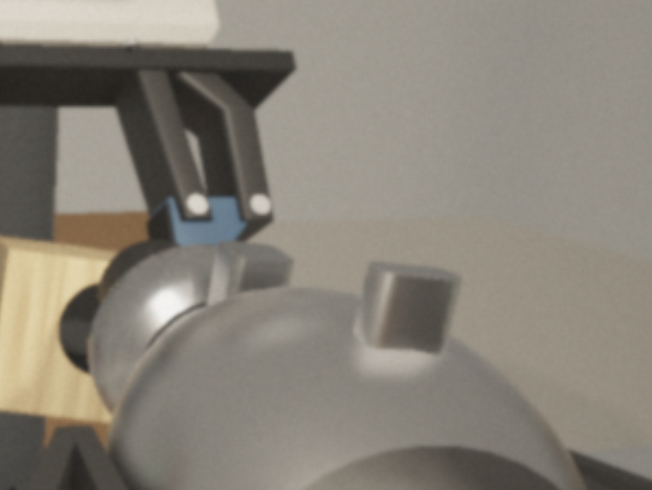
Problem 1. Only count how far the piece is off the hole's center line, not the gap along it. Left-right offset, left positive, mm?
-0.7 mm

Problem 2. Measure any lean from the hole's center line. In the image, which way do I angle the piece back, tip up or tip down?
Tip down

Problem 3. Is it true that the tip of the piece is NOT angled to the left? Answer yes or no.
yes

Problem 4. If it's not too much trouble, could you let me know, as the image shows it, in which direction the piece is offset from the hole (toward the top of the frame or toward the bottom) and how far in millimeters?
Toward the top of the frame, 12.6 mm

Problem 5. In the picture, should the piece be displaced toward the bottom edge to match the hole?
Yes
